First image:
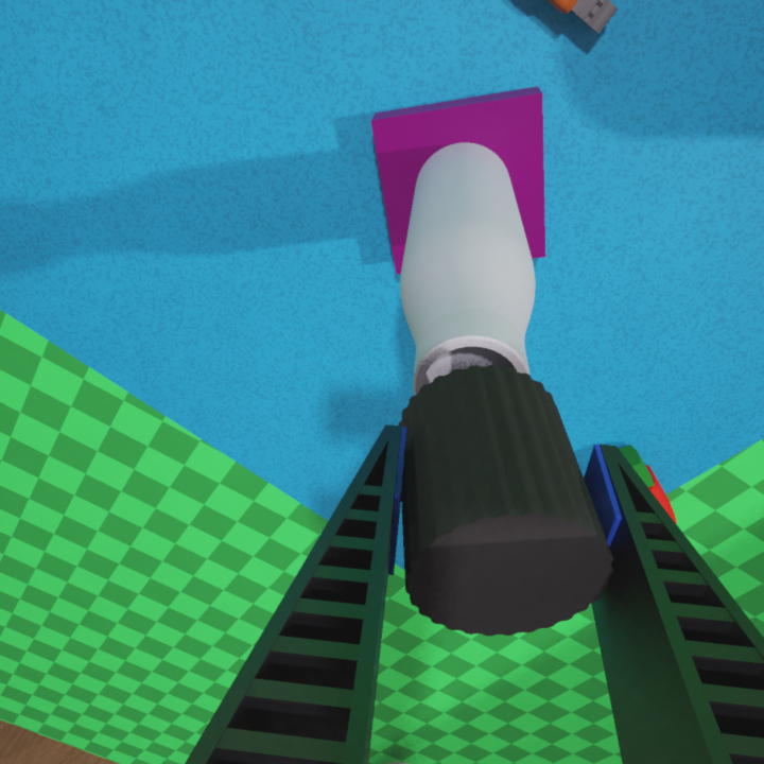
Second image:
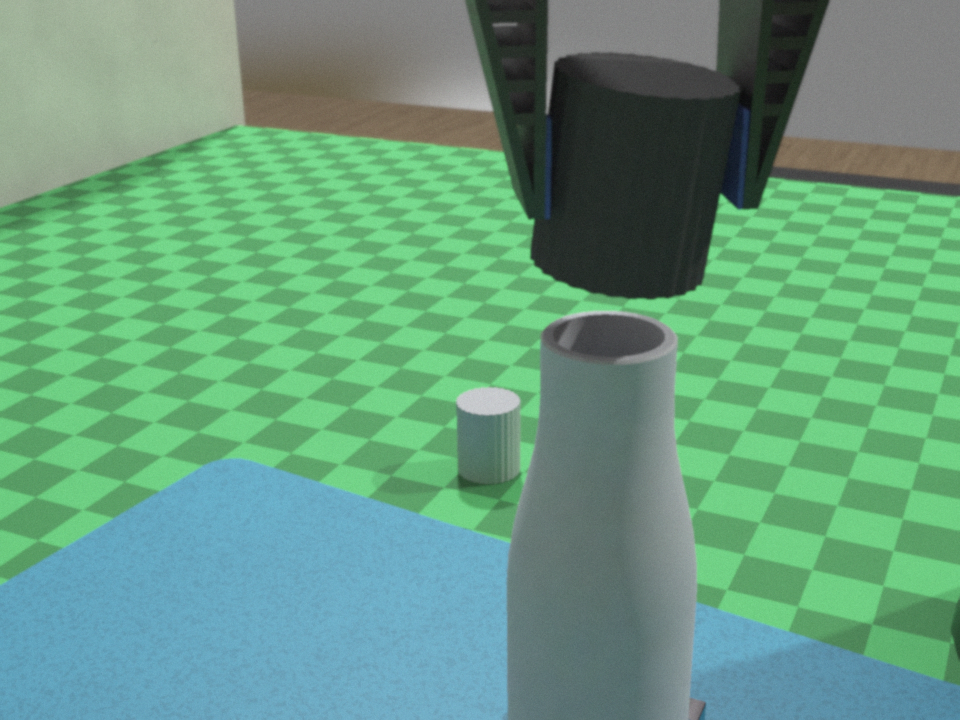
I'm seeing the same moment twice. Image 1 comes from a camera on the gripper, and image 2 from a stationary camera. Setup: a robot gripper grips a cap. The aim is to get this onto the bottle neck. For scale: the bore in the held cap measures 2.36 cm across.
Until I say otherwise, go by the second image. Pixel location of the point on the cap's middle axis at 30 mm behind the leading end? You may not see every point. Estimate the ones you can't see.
(646, 77)
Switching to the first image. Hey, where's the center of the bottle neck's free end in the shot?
(471, 387)
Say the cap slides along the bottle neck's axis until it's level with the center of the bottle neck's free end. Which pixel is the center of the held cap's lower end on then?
(475, 389)
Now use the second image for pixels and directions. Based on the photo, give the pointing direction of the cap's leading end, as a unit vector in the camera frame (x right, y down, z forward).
[-0.10, 0.89, 0.44]
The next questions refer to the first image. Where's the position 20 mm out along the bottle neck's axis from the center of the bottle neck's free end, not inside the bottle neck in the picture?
(474, 456)
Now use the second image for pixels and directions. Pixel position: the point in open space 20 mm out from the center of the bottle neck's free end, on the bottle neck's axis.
(612, 217)
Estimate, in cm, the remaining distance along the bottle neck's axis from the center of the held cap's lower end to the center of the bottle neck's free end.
1.22 cm
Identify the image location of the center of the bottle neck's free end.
(608, 334)
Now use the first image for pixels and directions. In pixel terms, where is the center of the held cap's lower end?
(477, 429)
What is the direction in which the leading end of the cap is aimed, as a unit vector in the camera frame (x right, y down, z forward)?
[-0.01, -0.61, 0.79]
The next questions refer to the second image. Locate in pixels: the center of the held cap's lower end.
(616, 264)
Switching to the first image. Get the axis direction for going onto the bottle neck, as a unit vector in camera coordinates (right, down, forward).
[0.10, -0.56, 0.82]
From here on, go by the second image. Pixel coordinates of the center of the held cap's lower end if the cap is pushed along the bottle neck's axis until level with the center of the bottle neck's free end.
(614, 335)
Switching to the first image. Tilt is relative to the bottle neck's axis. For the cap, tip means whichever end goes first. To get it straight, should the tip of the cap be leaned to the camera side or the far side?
Lean it 4.2° to the far side.
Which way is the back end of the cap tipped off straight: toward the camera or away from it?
The back end is tipped away from the camera.
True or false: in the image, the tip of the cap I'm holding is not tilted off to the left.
False
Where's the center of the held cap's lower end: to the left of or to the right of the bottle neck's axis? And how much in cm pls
right, 0.08 cm
